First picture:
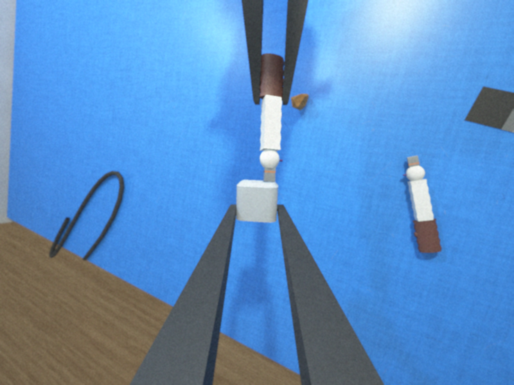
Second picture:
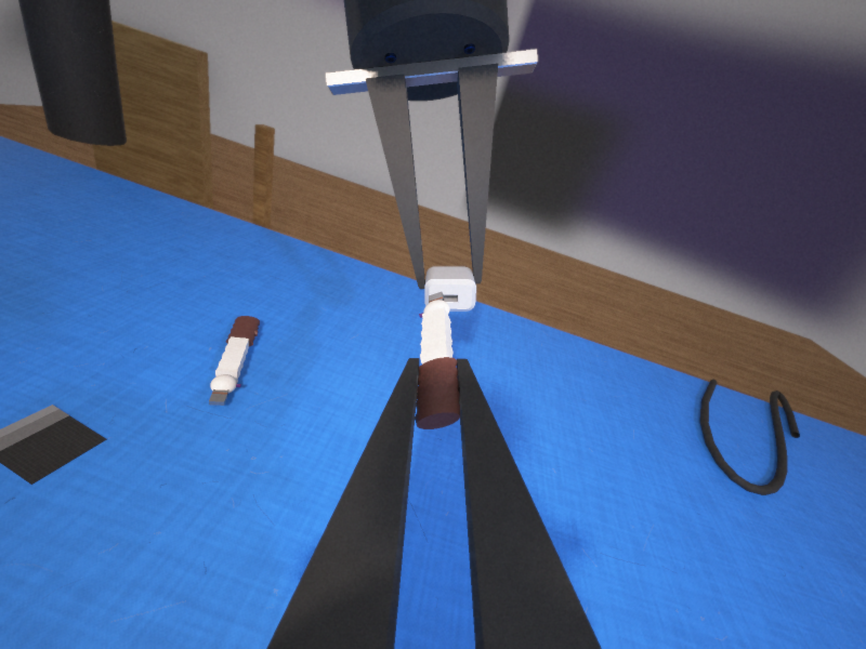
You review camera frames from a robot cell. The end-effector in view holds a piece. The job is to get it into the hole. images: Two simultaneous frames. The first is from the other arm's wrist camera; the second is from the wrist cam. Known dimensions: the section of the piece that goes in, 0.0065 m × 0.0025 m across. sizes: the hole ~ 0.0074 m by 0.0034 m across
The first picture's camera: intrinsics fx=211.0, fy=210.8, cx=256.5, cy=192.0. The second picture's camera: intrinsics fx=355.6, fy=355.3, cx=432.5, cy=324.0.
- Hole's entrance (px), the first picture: x=258, y=181
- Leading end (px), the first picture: x=269, y=181
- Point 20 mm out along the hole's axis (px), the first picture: x=259, y=146
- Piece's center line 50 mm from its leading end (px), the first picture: x=271, y=94
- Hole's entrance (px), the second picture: x=449, y=298
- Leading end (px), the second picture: x=436, y=295
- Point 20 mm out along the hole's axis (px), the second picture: x=450, y=316
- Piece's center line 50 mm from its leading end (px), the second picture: x=437, y=370
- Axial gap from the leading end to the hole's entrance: 0.5 mm
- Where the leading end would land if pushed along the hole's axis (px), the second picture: x=436, y=295
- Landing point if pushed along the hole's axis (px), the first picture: x=269, y=182
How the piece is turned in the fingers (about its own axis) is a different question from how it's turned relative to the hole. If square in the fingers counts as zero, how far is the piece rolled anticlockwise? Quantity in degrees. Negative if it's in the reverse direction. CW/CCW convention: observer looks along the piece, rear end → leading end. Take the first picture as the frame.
21
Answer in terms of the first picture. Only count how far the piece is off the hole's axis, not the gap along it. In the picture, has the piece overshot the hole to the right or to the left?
It has overshot to the right.
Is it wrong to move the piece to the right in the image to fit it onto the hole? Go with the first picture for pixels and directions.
Yes
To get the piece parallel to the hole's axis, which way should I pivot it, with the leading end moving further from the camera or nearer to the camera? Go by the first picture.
Further
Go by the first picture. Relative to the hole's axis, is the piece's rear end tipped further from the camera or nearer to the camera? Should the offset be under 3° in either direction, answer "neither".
Further
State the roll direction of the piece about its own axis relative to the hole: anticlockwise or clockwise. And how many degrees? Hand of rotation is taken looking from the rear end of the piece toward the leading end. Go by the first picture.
Anticlockwise, 21°
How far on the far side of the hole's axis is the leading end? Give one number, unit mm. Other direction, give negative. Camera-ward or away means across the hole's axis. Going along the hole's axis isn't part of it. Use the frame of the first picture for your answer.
-2.0
